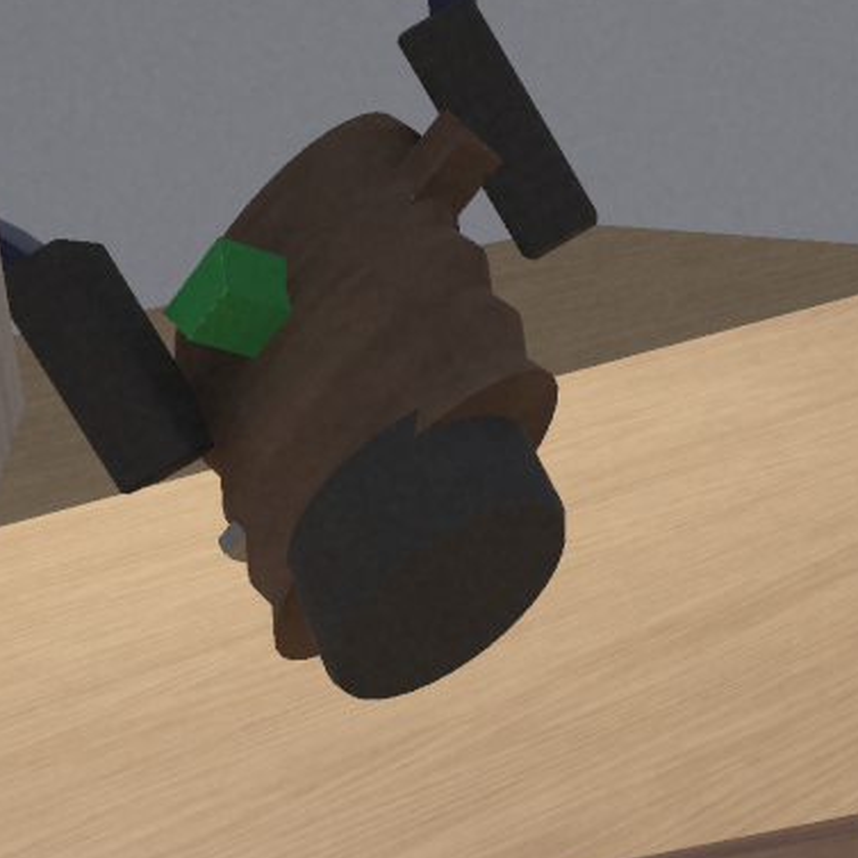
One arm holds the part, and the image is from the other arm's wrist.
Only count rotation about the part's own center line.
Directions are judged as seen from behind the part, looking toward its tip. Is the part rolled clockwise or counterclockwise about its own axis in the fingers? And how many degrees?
clockwise, 27.4°
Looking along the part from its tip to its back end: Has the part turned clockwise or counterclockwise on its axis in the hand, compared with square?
counterclockwise
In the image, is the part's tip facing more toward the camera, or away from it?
toward
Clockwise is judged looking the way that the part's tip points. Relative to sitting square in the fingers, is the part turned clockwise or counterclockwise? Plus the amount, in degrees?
clockwise, 27.4°
